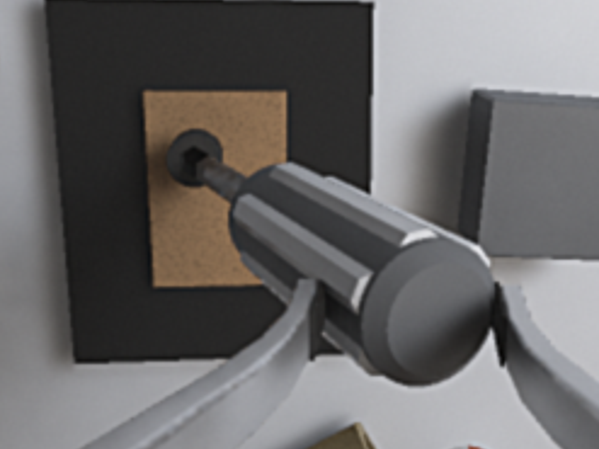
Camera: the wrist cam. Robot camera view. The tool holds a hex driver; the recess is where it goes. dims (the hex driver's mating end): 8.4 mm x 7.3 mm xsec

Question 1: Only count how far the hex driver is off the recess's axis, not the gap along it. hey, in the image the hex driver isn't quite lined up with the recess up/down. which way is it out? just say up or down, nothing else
down
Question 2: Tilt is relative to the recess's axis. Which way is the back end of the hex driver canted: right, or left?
It's canted right.
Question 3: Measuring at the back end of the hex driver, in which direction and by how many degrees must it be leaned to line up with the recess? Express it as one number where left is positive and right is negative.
+19°
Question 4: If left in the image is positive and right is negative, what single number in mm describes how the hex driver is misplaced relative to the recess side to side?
-4.5 mm
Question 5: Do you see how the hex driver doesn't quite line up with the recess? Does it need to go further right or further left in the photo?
It needs to go further left.
